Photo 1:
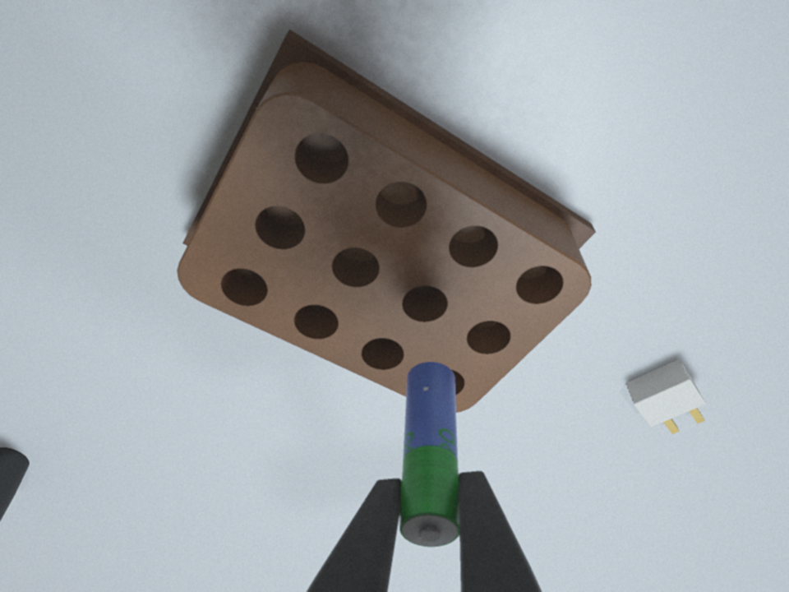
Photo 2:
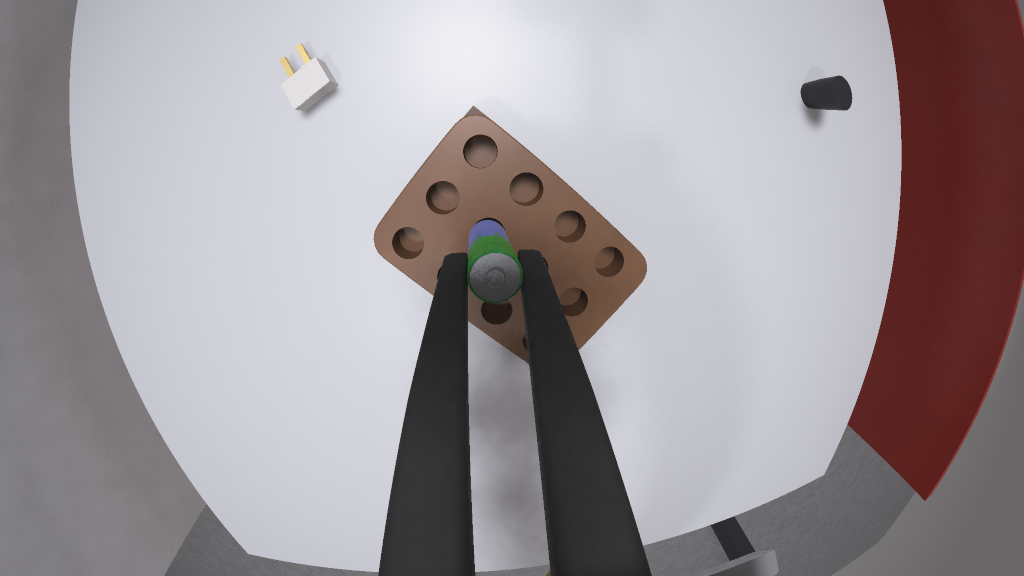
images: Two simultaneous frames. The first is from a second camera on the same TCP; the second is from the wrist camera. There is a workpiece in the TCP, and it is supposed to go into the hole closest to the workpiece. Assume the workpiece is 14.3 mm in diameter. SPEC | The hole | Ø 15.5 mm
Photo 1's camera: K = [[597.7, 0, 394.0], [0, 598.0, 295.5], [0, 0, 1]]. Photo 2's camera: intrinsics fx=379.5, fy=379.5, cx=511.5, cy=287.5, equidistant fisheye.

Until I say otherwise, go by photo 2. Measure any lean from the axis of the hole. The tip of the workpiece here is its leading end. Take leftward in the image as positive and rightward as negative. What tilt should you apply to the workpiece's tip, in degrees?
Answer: -2°

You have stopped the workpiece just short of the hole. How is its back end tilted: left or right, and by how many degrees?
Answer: Right, 2°

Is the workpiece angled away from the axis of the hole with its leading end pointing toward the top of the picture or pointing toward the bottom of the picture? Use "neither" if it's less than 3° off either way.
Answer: neither

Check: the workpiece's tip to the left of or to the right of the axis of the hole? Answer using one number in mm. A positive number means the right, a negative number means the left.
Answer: -1

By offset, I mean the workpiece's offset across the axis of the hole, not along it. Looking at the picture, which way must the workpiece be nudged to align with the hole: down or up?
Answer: Down

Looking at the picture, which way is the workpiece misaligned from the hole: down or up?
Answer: Up
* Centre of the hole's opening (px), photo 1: (424, 304)
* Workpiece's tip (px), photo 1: (430, 378)
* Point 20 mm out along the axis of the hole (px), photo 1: (426, 343)
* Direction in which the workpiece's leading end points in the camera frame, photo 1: [0.05, -0.60, 0.80]
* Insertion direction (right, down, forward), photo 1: [0.02, -0.60, 0.80]
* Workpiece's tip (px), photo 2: (487, 238)
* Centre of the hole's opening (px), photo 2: (488, 234)
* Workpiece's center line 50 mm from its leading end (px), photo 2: (495, 277)
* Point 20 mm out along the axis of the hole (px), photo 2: (488, 243)
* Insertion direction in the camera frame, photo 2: [-0.06, -0.33, 0.94]
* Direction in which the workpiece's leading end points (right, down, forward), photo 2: [-0.10, -0.32, 0.94]
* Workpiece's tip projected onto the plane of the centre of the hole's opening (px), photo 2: (487, 224)
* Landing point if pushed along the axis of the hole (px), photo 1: (427, 314)

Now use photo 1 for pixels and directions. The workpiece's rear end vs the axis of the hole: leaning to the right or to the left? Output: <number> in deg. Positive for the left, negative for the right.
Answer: 2

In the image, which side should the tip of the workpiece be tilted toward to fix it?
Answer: Left
